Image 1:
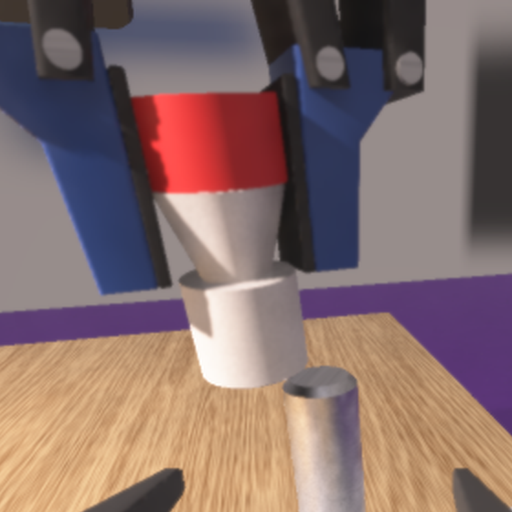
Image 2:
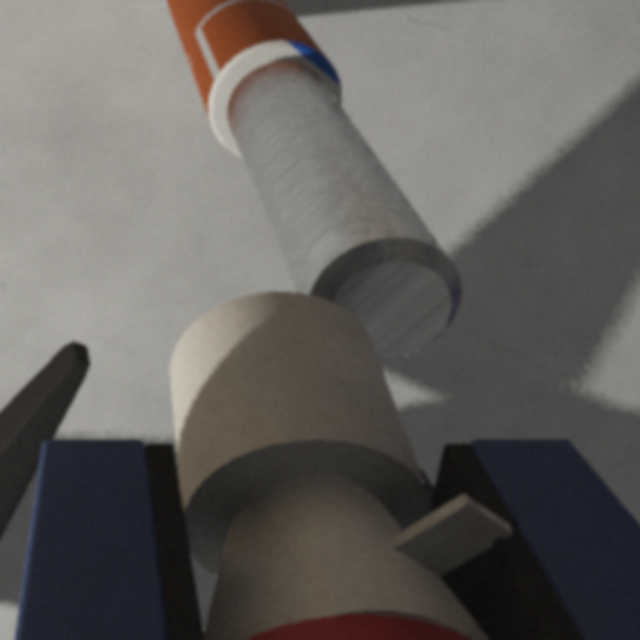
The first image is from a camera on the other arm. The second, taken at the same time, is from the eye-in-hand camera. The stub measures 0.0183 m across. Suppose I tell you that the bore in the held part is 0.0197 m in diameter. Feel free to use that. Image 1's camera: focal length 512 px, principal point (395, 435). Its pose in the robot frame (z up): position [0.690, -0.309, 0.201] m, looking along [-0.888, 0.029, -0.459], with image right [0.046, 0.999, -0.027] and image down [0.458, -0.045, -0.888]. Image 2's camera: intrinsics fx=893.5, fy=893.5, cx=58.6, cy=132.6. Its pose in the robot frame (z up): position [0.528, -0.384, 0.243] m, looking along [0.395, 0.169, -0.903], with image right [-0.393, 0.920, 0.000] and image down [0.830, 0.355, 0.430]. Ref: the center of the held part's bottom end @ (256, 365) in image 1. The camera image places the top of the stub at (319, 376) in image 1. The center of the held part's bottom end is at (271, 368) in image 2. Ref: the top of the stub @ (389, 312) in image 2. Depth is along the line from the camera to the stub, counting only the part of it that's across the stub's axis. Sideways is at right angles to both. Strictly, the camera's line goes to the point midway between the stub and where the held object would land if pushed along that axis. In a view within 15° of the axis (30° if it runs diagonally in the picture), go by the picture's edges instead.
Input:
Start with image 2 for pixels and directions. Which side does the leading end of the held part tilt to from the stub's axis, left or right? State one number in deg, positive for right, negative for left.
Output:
4

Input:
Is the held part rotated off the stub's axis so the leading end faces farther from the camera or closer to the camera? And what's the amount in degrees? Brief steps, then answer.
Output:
Leading end at (271, 368)
20 mm back along its center line: (305, 523)
If it were straight, that would be at (317, 512)
The difference has a component of 7.9 px farther from the camera
At about 7.78 px/mm, that's 7.9 / 7.78 = 1.0 mm
Its back end leans asin(1.0 / 20) = 3° that way, so its leading end points closer to the camera
Answer: Closer, 3°

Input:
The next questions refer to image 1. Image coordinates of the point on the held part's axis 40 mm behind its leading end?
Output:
(216, 161)

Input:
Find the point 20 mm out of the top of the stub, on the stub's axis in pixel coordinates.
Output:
(310, 292)

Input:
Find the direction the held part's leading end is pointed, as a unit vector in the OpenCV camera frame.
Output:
[0.03, 0.84, 0.54]

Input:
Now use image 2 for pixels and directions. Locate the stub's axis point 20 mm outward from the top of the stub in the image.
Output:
(457, 437)

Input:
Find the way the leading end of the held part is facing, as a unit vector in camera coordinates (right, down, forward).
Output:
[0.05, -0.50, 0.87]

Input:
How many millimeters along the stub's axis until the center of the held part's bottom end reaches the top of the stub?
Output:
6.3 mm

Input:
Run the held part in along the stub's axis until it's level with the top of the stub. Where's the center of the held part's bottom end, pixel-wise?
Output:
(260, 333)

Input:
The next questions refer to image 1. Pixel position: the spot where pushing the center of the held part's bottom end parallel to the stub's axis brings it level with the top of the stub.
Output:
(260, 391)
